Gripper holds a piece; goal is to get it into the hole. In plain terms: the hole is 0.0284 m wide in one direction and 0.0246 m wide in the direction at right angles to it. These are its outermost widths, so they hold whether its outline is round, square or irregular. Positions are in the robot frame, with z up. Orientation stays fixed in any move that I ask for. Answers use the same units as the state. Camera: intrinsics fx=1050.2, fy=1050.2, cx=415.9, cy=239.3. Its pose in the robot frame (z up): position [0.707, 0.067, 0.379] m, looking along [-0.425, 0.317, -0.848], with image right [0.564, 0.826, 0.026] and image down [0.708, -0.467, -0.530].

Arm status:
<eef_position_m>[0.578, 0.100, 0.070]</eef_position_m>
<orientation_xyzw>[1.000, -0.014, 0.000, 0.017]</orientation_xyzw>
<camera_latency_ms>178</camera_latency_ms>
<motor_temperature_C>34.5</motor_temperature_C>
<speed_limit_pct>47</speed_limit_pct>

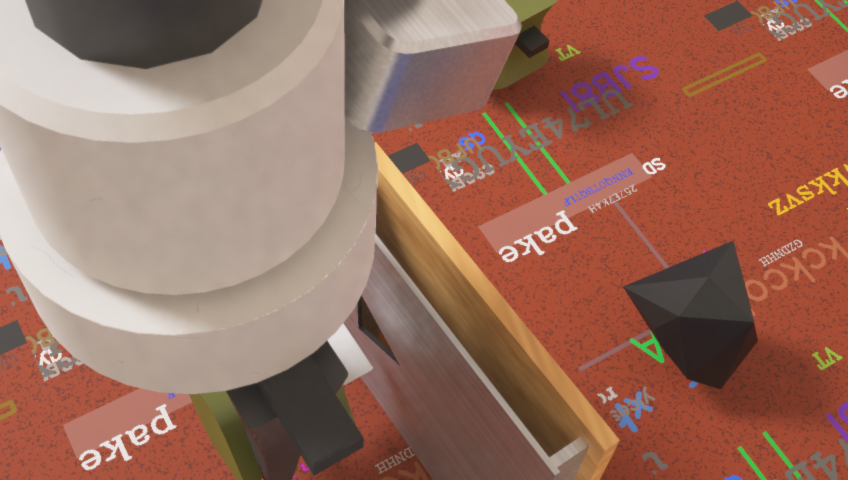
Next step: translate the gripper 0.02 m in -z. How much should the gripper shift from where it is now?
[0.000, 0.000, -0.020]
